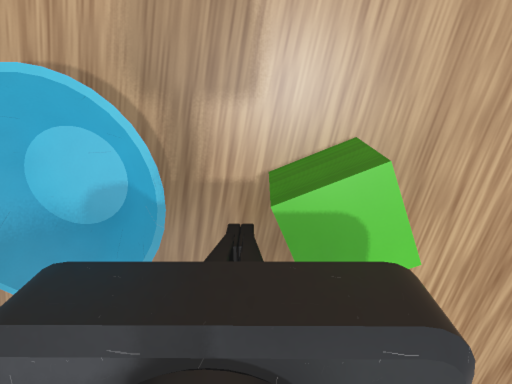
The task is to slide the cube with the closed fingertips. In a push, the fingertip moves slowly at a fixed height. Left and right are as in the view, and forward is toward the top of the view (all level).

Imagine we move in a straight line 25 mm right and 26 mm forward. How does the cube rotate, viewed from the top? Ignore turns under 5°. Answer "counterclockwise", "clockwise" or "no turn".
clockwise
